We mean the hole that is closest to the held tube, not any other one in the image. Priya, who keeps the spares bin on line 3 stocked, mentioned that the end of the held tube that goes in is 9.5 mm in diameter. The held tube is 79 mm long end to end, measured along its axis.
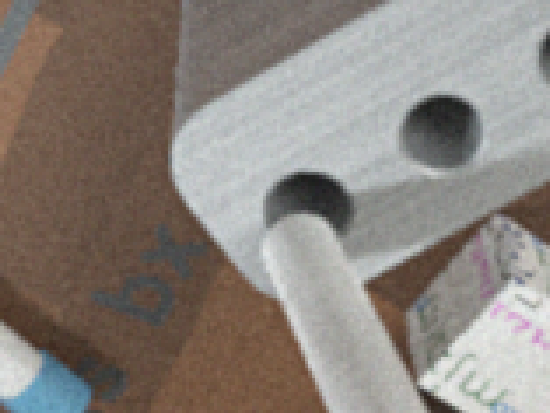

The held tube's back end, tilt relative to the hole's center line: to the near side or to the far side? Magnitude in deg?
1° to the near side

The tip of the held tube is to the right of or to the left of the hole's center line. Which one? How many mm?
1.7 mm left

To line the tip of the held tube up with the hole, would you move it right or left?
right

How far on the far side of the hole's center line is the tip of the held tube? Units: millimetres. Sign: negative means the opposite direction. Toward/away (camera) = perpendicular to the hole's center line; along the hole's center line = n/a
4.2

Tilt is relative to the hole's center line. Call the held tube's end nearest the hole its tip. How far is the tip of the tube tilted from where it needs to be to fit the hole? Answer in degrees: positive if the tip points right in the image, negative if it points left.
-11°

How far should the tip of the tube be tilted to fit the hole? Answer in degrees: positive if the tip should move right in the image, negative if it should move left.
+11°

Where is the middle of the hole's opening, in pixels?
(309, 210)

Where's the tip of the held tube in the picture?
(297, 243)

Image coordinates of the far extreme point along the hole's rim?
(311, 245)

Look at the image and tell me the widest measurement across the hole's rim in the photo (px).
83

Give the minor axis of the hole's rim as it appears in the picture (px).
72

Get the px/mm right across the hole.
8.0

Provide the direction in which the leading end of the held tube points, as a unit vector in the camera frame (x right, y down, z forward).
[-0.36, -0.53, 0.77]

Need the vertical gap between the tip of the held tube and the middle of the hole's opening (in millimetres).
1.0

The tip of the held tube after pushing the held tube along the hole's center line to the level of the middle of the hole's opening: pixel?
(297, 239)
